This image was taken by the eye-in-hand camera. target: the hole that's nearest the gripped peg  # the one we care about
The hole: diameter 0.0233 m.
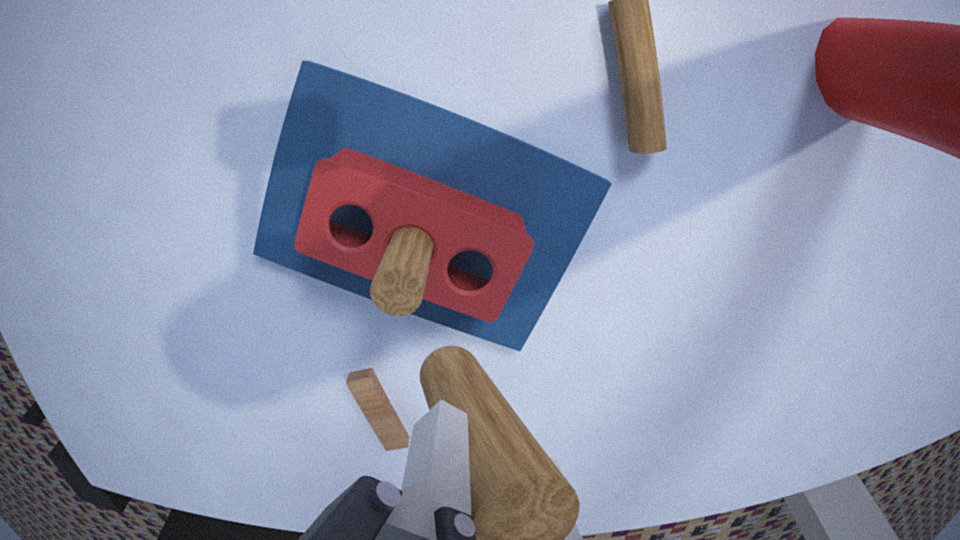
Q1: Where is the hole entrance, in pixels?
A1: (469, 272)

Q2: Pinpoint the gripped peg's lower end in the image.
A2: (450, 374)

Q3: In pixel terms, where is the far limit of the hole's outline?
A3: (468, 292)

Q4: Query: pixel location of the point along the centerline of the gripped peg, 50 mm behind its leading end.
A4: (484, 441)

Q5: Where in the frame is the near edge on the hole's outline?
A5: (471, 251)

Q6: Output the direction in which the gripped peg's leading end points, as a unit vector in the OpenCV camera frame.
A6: [-0.23, -0.13, 0.96]

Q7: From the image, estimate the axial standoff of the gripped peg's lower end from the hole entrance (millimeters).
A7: 79 mm

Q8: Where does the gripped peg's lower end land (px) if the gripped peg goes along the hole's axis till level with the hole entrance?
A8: (457, 275)

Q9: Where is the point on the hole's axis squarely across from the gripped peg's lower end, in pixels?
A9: (467, 371)

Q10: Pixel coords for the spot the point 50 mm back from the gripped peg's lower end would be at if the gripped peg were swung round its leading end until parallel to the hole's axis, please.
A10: (442, 487)

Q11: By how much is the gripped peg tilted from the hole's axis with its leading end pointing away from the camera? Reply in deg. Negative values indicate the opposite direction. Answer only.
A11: 19

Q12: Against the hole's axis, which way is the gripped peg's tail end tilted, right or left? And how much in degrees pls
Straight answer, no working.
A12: right, 12°

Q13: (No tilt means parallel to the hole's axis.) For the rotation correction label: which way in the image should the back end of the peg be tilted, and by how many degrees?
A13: Left, 12°

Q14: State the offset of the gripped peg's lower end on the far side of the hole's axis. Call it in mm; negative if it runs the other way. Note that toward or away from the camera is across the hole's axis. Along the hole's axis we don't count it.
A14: 2

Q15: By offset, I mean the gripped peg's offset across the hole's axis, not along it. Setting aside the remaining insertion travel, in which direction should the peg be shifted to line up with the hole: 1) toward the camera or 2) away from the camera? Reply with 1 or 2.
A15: 1

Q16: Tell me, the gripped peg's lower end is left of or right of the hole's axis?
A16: left

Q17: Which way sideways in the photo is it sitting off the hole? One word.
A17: left
